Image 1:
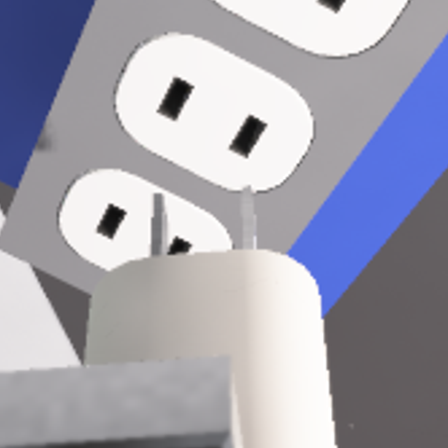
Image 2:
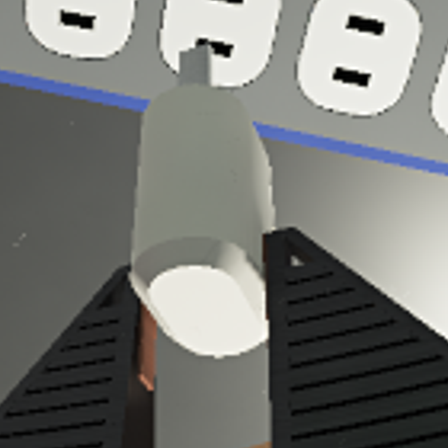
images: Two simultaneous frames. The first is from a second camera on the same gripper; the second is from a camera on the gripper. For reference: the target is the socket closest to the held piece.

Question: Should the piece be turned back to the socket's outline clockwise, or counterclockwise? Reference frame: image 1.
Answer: clockwise

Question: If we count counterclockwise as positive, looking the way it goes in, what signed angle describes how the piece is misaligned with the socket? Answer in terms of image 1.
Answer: 29°

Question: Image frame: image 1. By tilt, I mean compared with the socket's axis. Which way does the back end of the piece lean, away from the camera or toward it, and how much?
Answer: Toward the camera, 7 degrees.

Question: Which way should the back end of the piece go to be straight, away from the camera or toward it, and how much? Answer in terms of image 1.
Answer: Away from the camera, 7 degrees.

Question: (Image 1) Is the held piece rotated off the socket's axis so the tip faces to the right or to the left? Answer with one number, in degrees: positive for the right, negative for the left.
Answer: -13

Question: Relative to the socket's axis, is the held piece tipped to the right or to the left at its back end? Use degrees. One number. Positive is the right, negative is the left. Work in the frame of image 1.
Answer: +13
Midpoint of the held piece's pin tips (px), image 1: (204, 204)
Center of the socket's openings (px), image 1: (211, 118)
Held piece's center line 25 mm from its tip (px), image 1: (204, 324)
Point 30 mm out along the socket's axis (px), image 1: (156, 246)
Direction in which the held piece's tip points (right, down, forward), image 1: [0.01, -0.68, 0.73]
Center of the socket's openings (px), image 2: (218, 21)
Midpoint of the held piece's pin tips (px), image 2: (206, 72)
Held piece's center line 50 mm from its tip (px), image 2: (207, 271)
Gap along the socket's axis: 18.3 mm
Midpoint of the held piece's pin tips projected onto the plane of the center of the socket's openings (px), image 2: (215, 38)
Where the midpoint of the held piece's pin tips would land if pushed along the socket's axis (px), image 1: (234, 129)
